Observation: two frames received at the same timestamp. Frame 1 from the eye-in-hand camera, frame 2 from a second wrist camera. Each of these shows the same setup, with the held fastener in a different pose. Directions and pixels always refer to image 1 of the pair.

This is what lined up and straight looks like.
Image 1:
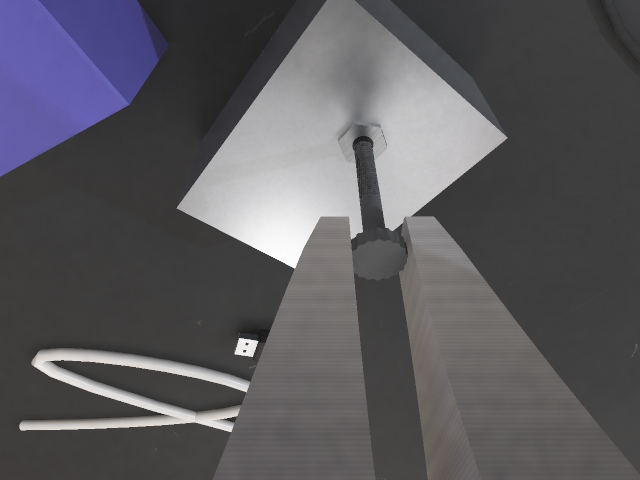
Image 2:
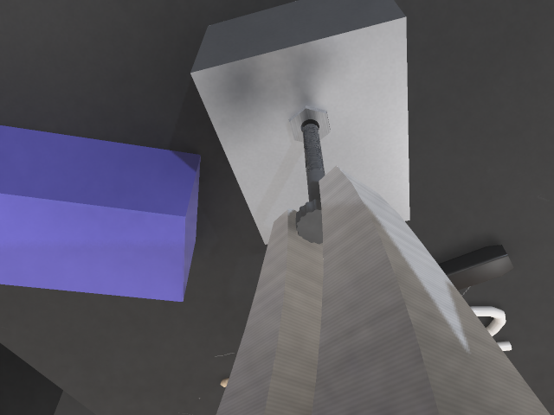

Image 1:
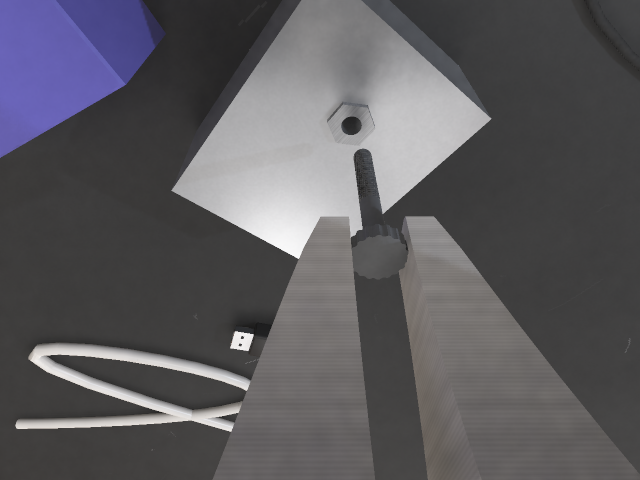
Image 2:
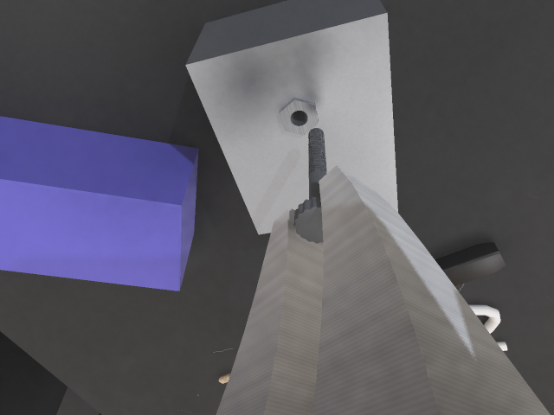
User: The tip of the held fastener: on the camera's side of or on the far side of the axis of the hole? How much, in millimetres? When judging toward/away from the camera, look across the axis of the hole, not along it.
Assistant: Far side, 3.8 mm

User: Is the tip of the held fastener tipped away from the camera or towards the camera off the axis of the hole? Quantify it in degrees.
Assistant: Away, 3°

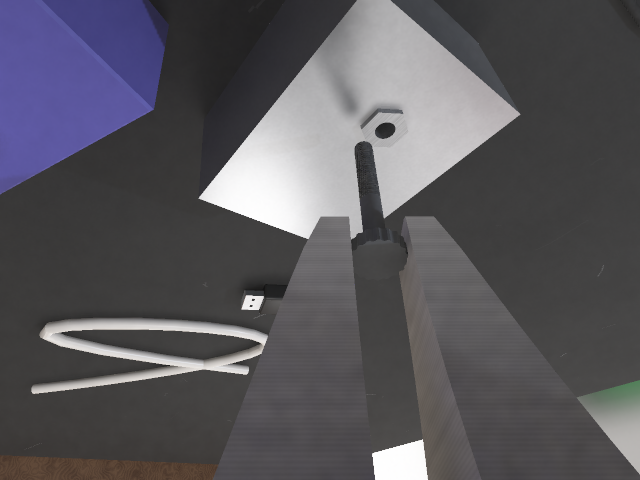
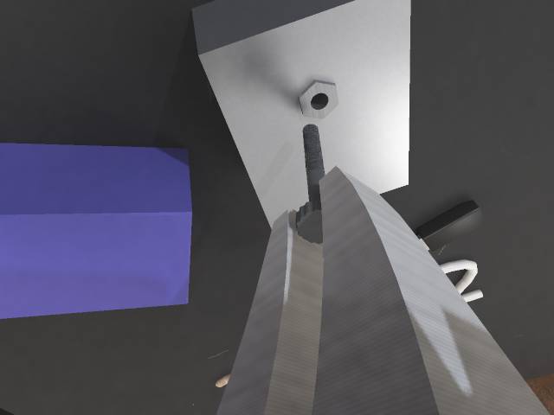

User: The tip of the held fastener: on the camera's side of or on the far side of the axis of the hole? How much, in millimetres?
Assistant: Camera's side, 1.8 mm

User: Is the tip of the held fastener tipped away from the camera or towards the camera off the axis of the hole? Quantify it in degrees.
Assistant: Away, 11°

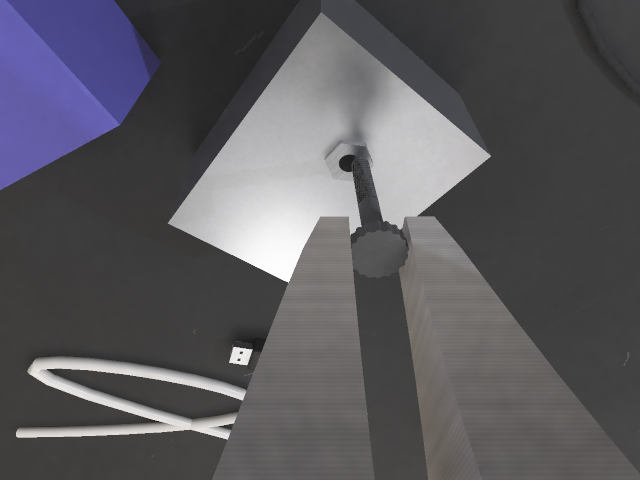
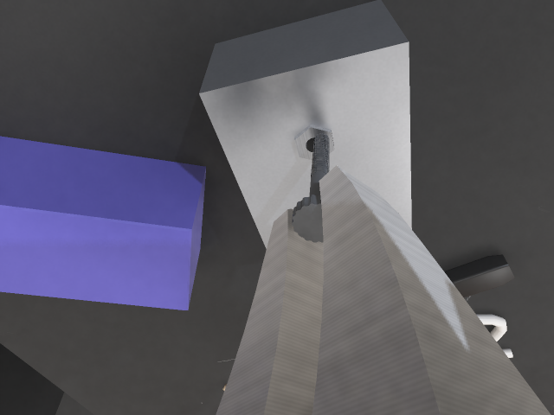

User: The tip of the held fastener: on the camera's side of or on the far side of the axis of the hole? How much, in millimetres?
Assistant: Far side, 0.5 mm

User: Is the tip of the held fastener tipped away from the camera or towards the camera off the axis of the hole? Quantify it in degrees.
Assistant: Away, 8°

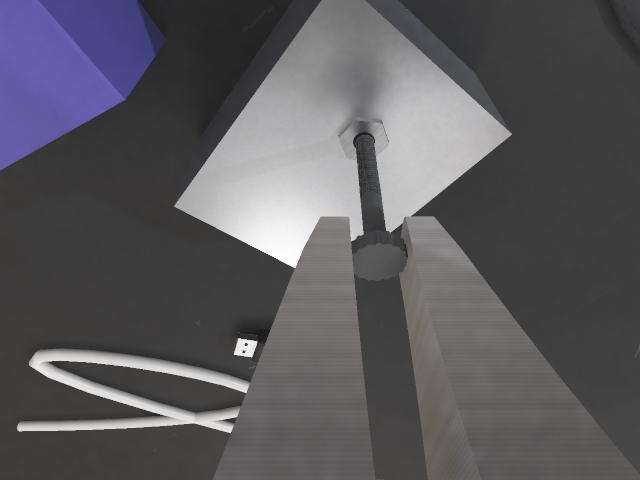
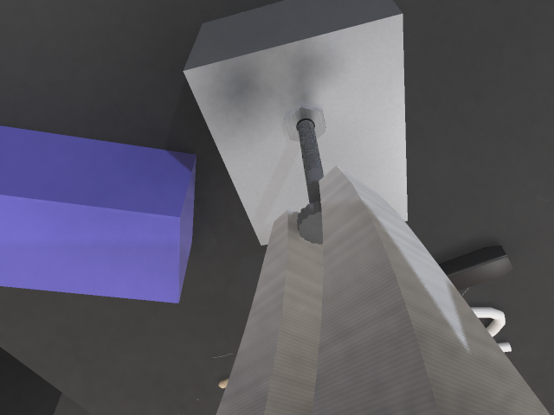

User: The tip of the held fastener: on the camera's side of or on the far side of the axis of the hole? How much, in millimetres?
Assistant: 0.0 mm

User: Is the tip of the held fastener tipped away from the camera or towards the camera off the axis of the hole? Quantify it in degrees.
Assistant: Towards, 4°

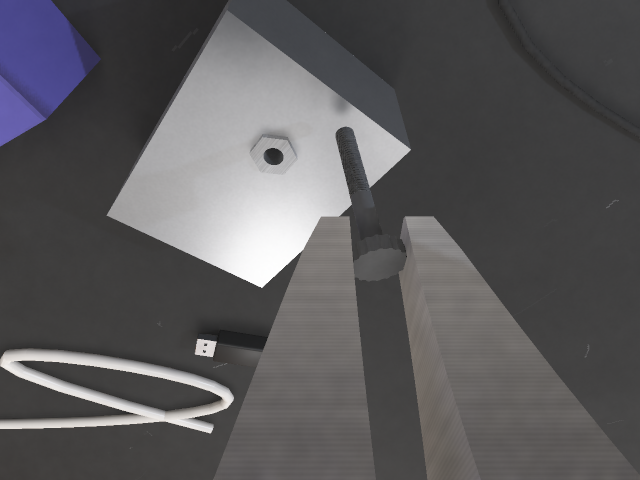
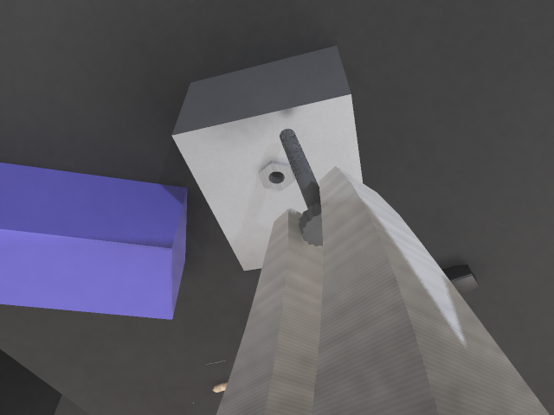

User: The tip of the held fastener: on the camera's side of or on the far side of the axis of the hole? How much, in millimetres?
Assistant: Camera's side, 9.5 mm

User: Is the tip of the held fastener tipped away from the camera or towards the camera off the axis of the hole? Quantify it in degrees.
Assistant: Towards, 9°
